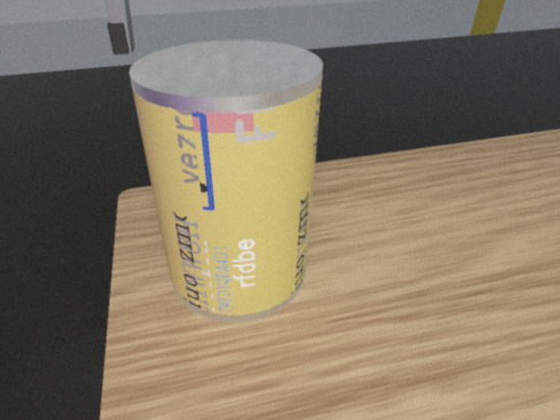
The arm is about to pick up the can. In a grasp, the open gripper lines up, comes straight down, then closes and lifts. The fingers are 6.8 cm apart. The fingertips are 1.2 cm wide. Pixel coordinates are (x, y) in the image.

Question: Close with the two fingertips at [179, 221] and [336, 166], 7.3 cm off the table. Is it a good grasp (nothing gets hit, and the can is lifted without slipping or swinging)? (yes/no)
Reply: no
